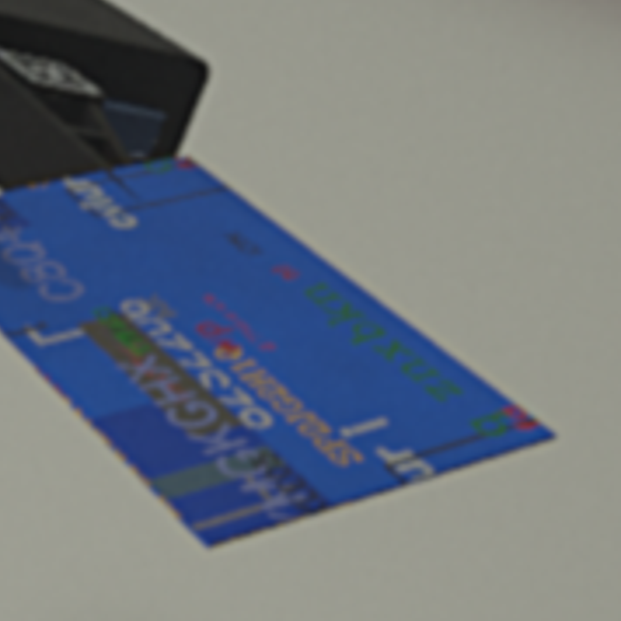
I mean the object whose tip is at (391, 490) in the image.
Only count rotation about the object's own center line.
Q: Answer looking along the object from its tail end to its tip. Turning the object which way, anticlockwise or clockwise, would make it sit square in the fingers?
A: anticlockwise

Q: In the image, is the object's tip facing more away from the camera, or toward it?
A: toward

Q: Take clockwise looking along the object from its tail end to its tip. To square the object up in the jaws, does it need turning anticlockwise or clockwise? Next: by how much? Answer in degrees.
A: anticlockwise, 19°
